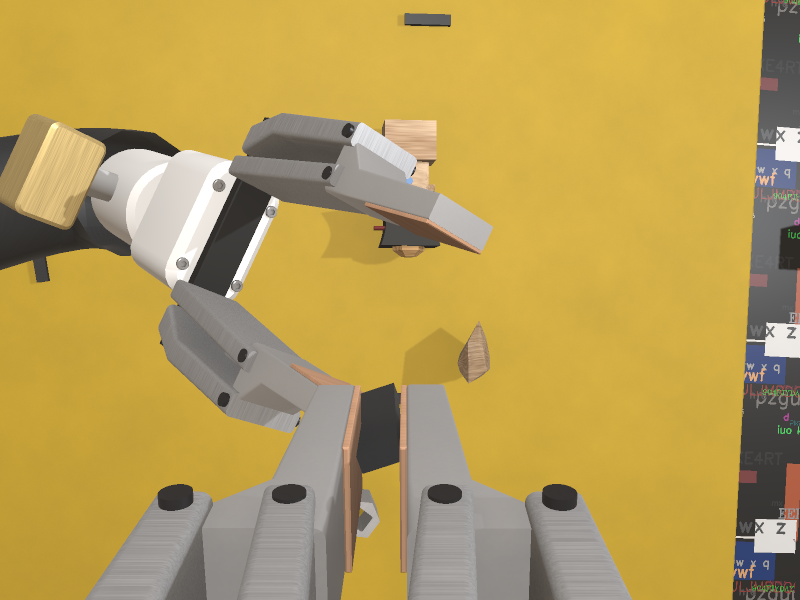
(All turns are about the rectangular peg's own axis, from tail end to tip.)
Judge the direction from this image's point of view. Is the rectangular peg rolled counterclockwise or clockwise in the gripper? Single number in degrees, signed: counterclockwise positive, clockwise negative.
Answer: +18.1

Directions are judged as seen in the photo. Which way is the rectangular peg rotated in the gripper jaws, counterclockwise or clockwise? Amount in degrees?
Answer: Counterclockwise, 18.1°

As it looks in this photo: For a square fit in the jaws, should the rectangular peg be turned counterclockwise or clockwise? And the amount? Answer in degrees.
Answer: Clockwise, 18.1°

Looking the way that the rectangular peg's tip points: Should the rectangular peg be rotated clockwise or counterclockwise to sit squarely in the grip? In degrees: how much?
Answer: Clockwise, 18.1°
